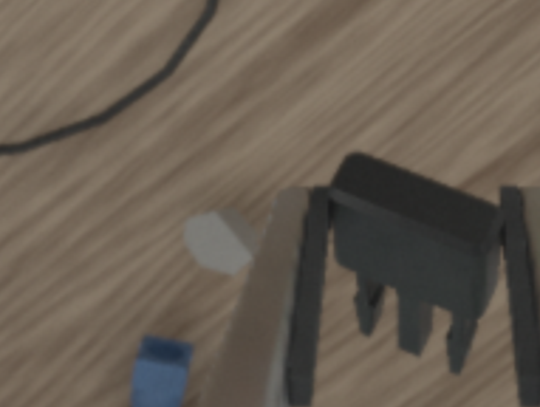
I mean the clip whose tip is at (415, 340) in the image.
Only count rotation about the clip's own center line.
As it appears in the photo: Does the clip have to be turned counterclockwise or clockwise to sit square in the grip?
Counterclockwise
